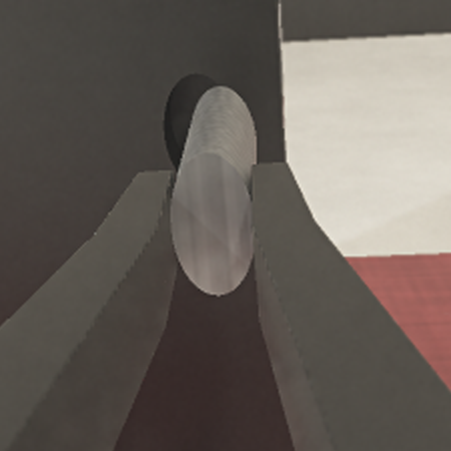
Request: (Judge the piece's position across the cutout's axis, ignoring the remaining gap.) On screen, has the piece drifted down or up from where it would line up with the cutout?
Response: Up
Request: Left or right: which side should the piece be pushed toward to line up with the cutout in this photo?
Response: left
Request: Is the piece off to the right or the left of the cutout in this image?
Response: The right
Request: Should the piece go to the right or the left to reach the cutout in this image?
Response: The left
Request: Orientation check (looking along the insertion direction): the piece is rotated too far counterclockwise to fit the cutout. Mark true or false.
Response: True
